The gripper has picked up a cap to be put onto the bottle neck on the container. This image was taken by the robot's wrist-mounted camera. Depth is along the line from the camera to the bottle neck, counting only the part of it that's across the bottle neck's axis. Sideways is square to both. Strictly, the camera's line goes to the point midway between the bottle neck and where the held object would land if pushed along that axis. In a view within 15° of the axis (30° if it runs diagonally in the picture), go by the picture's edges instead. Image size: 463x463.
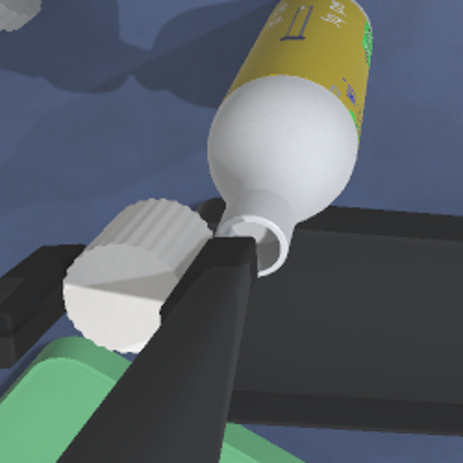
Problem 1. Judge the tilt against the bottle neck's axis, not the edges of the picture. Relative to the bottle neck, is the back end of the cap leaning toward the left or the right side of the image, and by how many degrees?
Toward the left side, 5 degrees
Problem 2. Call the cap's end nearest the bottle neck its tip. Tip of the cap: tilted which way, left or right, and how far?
5° to the right
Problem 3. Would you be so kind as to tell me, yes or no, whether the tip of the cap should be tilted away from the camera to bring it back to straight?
No
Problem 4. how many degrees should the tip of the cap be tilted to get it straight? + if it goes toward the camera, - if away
+6°
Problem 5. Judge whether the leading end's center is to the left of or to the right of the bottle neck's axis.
Left
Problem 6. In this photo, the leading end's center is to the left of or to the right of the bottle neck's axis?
Left
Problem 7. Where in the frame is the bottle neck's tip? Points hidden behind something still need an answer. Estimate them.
(250, 247)
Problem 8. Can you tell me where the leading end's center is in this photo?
(162, 248)
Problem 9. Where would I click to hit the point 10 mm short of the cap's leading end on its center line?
(143, 273)
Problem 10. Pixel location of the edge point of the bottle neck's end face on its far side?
(237, 275)
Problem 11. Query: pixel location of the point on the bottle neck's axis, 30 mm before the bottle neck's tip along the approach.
(216, 349)
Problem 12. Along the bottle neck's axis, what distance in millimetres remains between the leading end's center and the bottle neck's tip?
4 mm
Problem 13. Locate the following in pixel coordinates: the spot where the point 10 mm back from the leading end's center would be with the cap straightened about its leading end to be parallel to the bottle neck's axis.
(146, 279)
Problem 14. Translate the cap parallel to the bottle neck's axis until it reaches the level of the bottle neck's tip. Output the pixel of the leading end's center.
(168, 236)
